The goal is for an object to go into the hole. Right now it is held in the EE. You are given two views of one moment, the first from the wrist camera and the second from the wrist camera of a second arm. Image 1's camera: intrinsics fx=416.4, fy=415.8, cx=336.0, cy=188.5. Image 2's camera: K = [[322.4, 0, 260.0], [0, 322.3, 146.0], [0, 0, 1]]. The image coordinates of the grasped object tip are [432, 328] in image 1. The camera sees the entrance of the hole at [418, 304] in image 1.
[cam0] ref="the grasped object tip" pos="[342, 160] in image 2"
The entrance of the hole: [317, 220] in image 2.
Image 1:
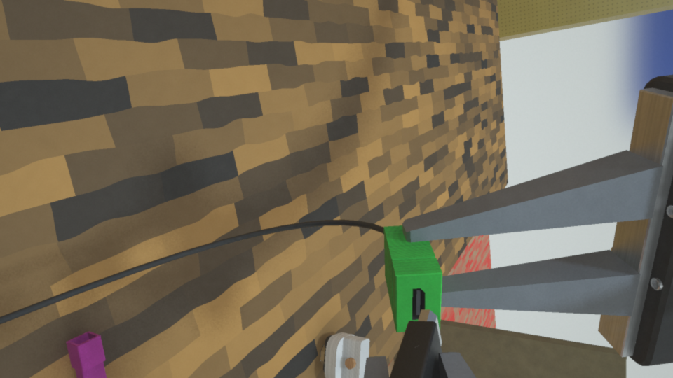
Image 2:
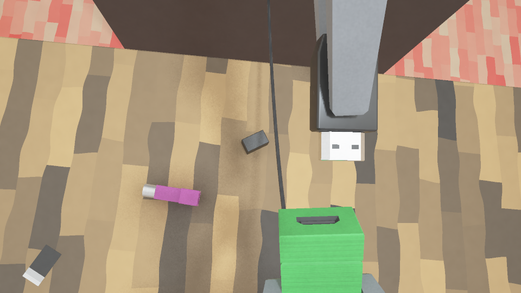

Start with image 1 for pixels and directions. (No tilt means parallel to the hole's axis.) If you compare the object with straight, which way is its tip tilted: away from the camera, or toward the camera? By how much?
Away from the camera, 9 degrees

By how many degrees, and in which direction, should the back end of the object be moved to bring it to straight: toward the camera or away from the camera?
9°, away from the camera

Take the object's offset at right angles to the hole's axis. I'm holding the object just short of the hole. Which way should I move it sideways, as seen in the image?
Left.

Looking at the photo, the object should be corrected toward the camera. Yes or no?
No

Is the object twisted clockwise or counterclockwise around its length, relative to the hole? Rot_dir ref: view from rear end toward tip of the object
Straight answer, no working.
Counterclockwise

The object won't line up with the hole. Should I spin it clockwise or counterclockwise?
Spin it 11° clockwise.

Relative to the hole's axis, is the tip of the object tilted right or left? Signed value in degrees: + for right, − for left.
+20

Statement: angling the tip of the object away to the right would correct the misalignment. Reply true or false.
false
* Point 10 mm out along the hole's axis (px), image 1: [424, 322]
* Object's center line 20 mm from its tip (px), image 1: [420, 374]
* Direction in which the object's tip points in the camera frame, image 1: [0.36, -0.33, 0.87]
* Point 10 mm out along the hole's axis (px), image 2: [317, 193]
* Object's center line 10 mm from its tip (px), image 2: [342, 128]
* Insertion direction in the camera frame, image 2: [0.06, 0.94, 0.34]
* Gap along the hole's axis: 21.2 mm
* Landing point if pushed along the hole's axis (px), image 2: [340, 219]
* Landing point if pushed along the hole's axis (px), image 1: [419, 287]
